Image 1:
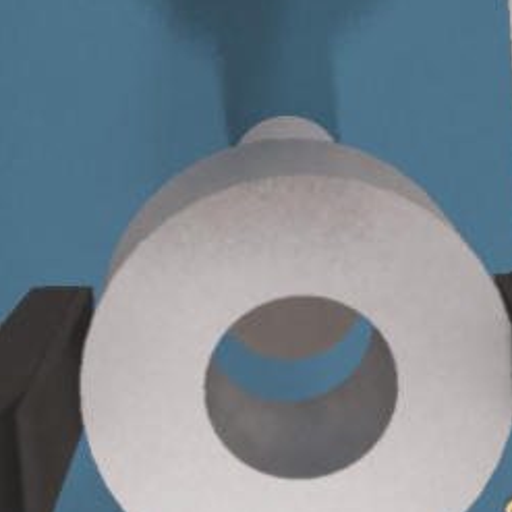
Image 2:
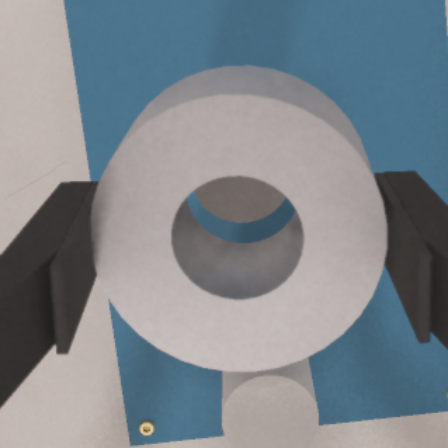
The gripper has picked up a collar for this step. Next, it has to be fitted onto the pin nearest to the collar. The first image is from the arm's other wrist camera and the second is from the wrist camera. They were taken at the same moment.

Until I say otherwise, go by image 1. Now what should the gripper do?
Swing the collar's tail end 3 deg to the left and 3 deg further from the camera, pivoting on its leading end. Then push it straight on.
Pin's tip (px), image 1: [289, 290]
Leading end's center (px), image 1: [289, 322]
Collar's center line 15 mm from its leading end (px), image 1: [297, 367]
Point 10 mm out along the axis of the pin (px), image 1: [290, 320]
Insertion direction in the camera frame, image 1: [-0.01, -0.24, 0.97]
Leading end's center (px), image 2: [242, 190]
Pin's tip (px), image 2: [241, 173]
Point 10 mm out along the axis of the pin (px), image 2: [242, 189]
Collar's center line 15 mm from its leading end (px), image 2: [239, 223]
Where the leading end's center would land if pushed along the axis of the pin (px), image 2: [241, 173]
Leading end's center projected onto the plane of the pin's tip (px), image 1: [288, 290]
